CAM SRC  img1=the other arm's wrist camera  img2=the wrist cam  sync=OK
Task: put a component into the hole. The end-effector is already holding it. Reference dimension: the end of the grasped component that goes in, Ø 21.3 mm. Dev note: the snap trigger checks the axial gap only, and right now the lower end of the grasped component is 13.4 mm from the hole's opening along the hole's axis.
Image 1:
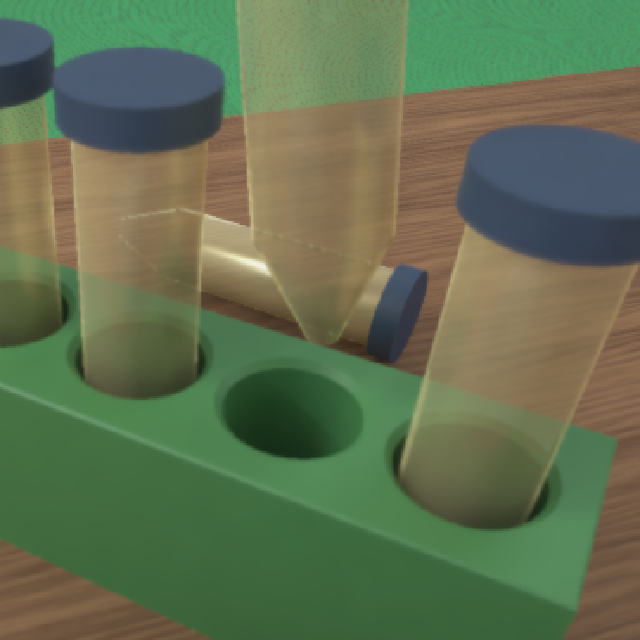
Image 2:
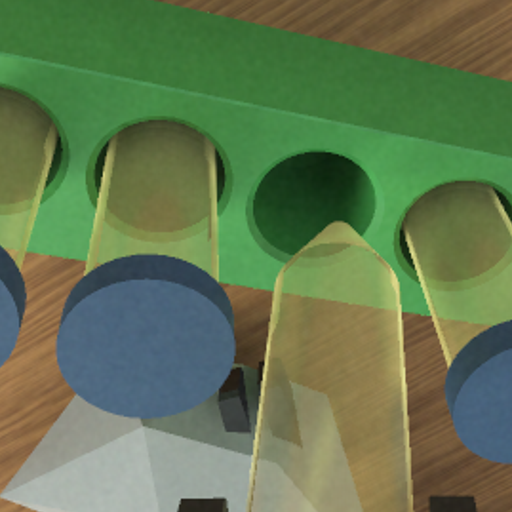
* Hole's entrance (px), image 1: [293, 405]
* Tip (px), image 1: [323, 336]
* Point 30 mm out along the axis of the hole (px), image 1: [316, 253]
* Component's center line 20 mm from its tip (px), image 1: [322, 226]
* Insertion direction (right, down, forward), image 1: [0.00, 0.75, 0.66]
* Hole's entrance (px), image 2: [315, 209]
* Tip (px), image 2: [339, 233]
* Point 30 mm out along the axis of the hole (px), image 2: [332, 299]
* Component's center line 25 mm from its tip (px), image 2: [336, 316]
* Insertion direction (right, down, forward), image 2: [-0.13, -0.48, 0.87]
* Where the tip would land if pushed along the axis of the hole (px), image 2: [331, 197]
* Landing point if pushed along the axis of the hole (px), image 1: [312, 398]
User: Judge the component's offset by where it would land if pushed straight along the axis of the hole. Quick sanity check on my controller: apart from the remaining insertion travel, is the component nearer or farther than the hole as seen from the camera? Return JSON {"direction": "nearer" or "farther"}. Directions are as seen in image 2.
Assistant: {"direction": "nearer"}
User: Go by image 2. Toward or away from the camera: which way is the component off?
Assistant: Toward the camera
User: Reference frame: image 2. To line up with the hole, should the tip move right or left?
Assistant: Left
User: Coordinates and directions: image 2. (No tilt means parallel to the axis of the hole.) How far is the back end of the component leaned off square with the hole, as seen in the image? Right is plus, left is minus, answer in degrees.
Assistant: -8°
